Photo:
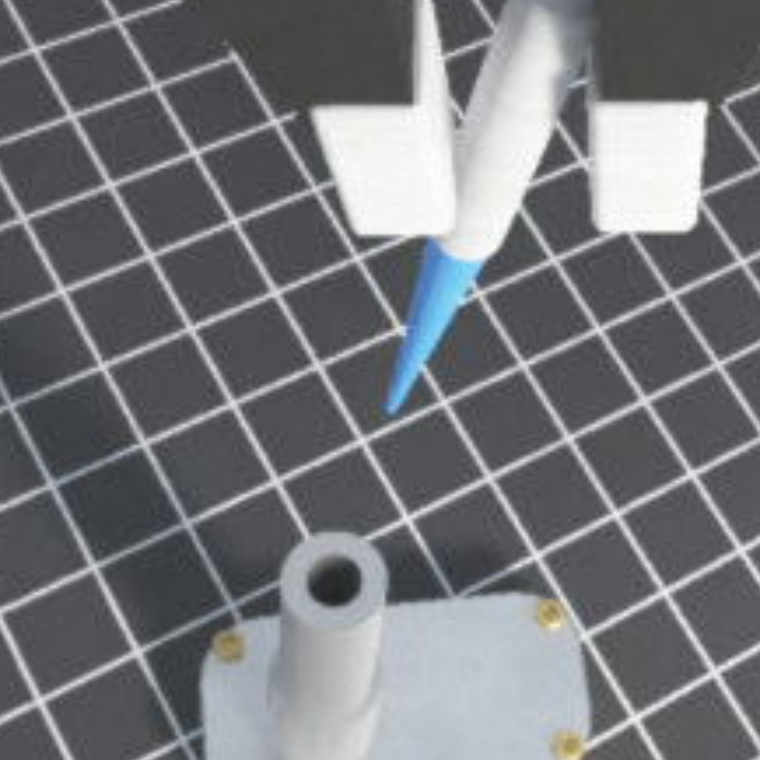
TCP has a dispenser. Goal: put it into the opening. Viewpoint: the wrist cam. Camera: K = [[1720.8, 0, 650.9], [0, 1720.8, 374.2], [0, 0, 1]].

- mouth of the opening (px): (334, 580)
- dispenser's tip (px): (391, 407)
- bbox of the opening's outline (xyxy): [305, 554, 362, 607]
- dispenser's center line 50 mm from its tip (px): (468, 218)
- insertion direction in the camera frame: [-0.19, 0.43, 0.88]
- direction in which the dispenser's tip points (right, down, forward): [-0.29, 0.40, 0.87]
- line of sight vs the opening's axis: 19°
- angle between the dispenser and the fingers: 17°
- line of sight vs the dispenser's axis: 24°
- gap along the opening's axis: 38 mm
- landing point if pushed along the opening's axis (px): (376, 515)
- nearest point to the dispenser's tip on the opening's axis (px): (343, 480)
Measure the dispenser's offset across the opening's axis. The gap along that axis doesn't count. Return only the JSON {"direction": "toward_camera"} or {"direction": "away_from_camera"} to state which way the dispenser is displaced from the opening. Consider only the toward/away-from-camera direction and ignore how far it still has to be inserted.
{"direction": "away_from_camera"}
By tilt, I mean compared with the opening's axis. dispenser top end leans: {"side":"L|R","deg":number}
{"side":"R","deg":6}
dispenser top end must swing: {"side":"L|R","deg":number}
{"side":"L","deg":6}
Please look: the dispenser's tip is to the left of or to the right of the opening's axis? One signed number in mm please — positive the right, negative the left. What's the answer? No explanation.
5
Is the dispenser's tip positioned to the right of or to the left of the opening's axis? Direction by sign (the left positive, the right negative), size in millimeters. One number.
-5
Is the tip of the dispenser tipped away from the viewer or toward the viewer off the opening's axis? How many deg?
away, 1°
